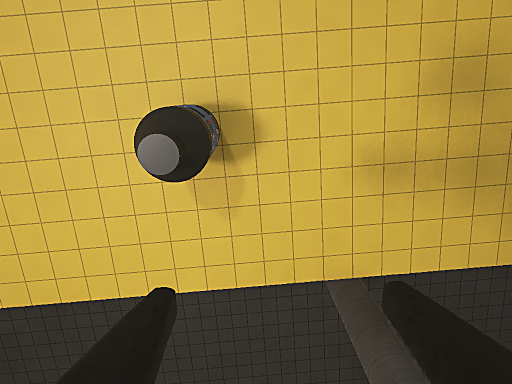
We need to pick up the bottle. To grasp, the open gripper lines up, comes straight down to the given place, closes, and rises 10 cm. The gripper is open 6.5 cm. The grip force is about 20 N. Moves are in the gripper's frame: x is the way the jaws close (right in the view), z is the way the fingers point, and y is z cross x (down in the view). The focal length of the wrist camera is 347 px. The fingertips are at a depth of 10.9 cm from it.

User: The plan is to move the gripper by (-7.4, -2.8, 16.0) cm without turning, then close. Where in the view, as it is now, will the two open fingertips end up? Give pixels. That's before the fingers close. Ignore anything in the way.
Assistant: (113, 146) and (203, 145)

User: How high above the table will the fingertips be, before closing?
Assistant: 13.3 cm

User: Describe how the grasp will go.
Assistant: It's held firmly, and lifts cleanly.

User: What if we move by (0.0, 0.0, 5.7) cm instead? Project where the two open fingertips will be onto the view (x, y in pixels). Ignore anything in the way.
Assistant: (199, 233) and (336, 230)

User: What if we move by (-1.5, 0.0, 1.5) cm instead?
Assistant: (141, 278) and (324, 274)

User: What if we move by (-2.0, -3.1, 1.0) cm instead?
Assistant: (112, 200) and (316, 196)

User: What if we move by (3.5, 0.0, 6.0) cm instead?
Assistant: (272, 229) and (405, 226)
